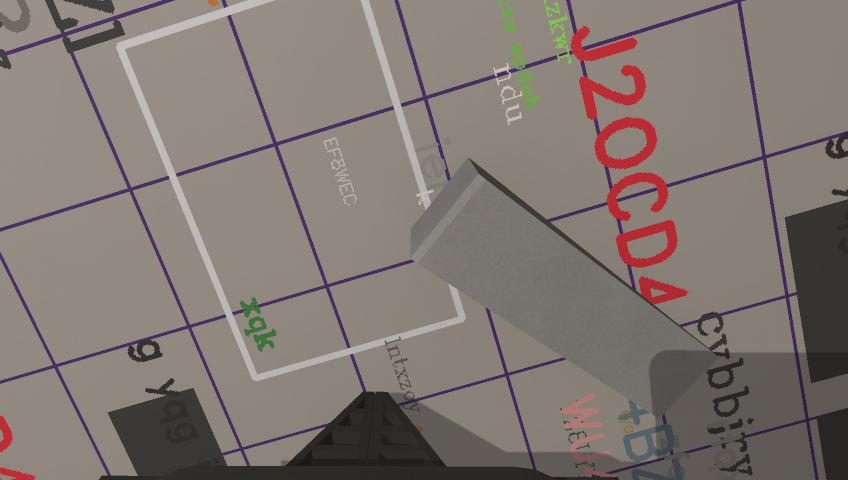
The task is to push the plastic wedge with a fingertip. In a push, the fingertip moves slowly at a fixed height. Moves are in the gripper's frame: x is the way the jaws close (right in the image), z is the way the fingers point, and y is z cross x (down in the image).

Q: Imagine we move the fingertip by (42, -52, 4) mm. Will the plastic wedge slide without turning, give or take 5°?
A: No.

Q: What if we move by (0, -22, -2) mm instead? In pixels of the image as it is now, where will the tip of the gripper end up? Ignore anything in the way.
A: (373, 330)
